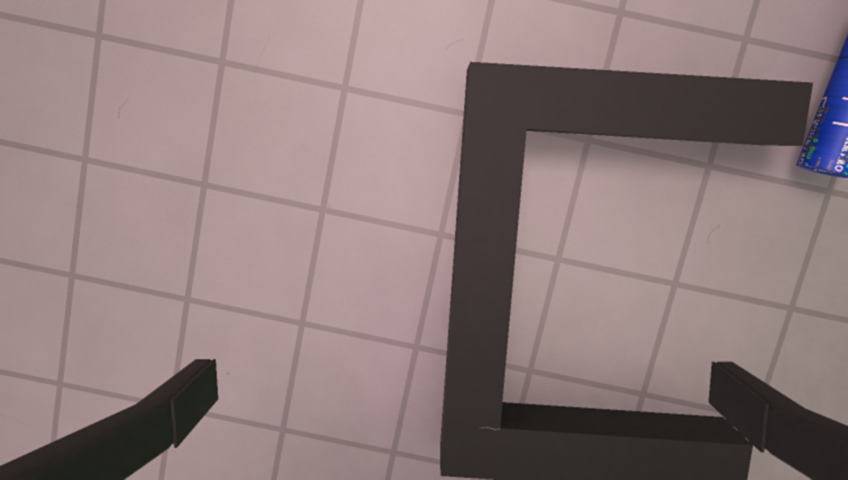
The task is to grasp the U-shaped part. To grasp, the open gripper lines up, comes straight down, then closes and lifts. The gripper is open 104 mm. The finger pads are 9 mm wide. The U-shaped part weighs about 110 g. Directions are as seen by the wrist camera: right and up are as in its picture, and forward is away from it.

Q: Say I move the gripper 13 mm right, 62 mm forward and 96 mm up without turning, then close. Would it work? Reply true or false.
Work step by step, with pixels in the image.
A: Open fingertips: (325, 33) and (654, 30)
Their height above the table: 13 mm
Way in: clear.
Between the pads: nothing. They close 6 mm to the side of it.
Answer: false

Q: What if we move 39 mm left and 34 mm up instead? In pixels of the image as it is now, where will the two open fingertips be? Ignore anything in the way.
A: (35, 222) and (524, 221)

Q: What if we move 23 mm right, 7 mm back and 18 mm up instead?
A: (319, 300) and (841, 301)

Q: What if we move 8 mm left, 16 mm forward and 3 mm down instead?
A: (205, 377) and (641, 379)

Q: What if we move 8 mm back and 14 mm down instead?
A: (203, 458) and (729, 463)

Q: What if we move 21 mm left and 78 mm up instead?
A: (116, 14) and (607, 10)

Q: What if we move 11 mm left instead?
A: (165, 379) and (656, 382)
